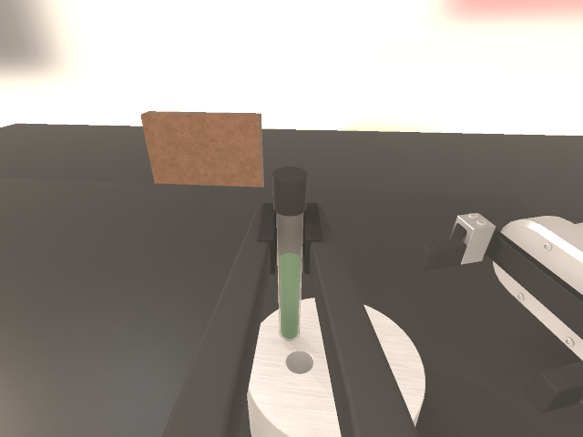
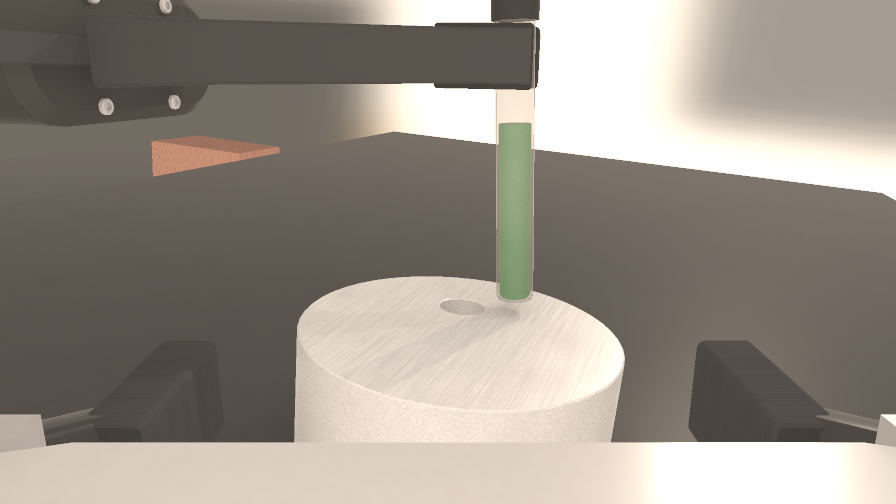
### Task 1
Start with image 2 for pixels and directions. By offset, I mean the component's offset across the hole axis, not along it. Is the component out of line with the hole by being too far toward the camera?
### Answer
No

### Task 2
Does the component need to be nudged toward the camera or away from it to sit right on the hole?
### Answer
Toward it

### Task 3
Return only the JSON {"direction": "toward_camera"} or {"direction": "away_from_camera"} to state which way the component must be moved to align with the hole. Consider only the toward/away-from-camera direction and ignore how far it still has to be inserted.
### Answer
{"direction": "toward_camera"}

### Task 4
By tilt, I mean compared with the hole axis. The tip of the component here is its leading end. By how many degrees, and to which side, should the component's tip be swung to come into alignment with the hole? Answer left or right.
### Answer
6.5 degrees, left

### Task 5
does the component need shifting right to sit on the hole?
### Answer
no

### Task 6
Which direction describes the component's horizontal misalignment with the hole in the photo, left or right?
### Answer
Right

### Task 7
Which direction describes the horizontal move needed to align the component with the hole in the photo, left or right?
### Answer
Left
